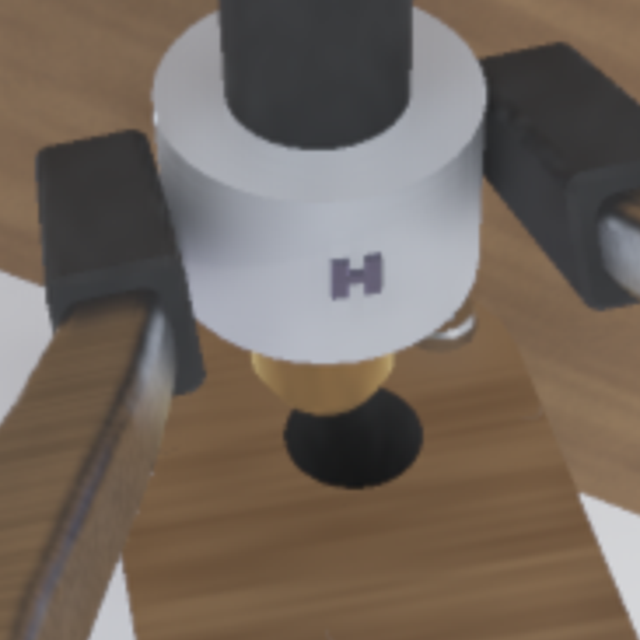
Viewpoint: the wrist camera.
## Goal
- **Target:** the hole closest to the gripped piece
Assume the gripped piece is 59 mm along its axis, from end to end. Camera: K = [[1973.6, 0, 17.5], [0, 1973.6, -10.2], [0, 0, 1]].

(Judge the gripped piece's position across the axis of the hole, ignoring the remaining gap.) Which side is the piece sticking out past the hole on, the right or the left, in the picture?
left
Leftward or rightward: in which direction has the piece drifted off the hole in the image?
Leftward
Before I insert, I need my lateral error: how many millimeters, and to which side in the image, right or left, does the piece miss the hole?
2.0 mm, left
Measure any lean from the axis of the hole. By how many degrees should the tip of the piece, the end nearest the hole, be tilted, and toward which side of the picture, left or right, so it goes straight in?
2° to the right
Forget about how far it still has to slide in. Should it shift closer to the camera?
No
